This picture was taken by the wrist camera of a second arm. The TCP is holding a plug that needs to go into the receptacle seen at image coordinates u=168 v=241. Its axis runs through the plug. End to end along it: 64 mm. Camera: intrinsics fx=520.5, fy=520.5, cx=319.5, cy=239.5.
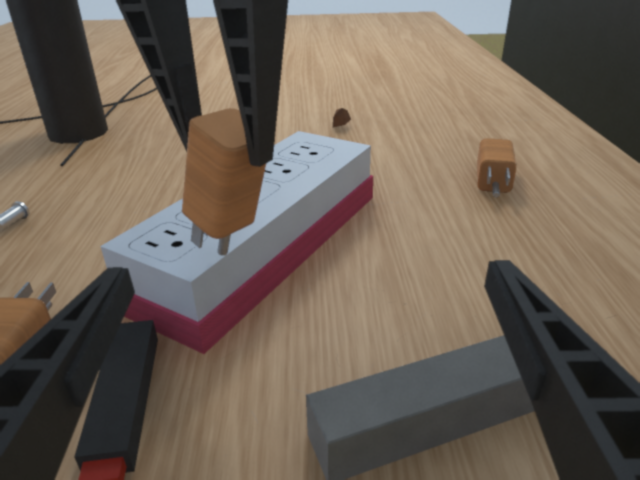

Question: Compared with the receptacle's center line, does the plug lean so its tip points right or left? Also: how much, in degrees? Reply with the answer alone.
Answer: 12° left

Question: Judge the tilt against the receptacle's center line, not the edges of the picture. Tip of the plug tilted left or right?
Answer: Left

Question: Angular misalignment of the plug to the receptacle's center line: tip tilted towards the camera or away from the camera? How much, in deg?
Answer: 13° away

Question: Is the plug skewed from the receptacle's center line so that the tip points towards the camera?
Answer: No

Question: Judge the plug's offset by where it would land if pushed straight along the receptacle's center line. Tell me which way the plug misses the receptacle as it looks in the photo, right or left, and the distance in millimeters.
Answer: Right, 20.8 millimeters

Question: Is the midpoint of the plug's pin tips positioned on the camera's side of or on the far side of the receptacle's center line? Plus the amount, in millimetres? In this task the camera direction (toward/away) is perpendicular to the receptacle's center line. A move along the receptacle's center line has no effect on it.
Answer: 26.3 mm to the camera's side

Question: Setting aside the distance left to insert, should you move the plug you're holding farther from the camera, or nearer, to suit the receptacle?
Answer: Farther

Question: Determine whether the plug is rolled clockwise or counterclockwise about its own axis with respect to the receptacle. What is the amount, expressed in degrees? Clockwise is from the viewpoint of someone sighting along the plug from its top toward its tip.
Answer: 9° clockwise
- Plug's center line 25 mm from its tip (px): [220, 204]
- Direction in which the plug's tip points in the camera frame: [-0.24, 0.73, 0.64]
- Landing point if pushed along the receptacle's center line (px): [216, 261]
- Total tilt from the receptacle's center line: 17°
